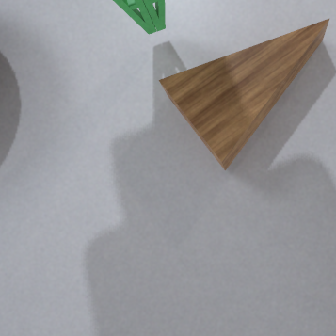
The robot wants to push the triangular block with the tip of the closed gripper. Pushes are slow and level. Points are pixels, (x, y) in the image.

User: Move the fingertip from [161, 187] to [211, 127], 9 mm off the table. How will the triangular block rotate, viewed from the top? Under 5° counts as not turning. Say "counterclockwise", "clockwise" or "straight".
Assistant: straight
